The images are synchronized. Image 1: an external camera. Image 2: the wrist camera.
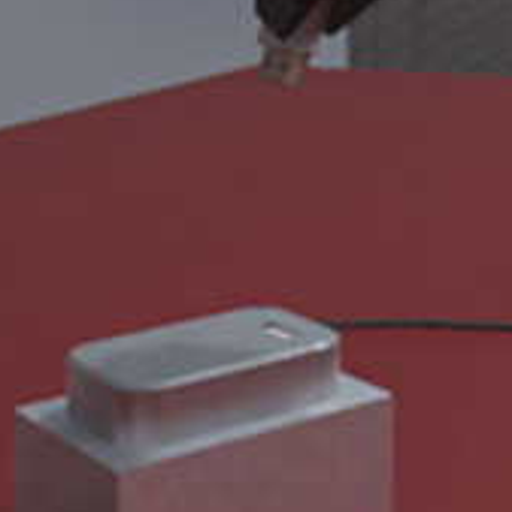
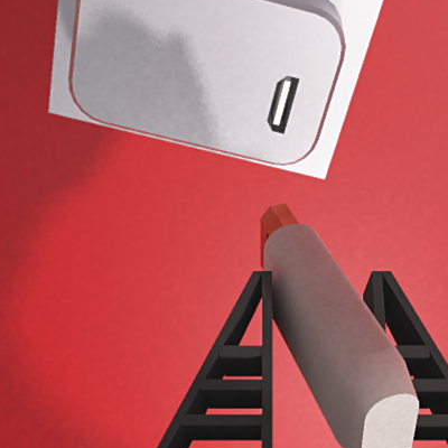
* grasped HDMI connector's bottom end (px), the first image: (276, 84)
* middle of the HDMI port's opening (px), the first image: (280, 330)
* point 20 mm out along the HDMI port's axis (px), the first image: (280, 253)
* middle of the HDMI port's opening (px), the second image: (281, 104)
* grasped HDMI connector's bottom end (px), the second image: (272, 239)
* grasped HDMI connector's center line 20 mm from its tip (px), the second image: (312, 306)
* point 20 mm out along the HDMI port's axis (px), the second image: (281, 138)
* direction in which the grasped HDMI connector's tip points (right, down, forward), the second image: [-0.31, -0.59, 0.75]
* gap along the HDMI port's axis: 64 mm
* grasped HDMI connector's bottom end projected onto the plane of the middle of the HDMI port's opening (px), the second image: (277, 103)
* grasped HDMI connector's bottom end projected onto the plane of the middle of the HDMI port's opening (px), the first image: (276, 331)
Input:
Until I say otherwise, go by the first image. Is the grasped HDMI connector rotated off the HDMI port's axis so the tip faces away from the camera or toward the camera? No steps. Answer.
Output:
toward
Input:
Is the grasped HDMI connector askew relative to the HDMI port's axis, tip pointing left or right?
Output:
left
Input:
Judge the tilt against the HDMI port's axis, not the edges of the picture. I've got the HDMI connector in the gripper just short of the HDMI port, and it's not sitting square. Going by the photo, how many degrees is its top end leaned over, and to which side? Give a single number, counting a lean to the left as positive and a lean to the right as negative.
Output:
-15°
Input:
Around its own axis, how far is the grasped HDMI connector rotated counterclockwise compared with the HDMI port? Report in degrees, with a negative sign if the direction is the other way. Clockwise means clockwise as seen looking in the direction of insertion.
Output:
+14
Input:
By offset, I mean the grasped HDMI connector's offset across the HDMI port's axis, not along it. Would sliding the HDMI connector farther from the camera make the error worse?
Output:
No
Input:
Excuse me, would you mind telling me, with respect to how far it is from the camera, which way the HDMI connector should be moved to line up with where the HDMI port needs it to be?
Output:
Farther from the camera
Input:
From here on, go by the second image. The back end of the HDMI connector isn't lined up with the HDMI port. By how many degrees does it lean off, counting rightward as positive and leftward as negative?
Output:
+19°
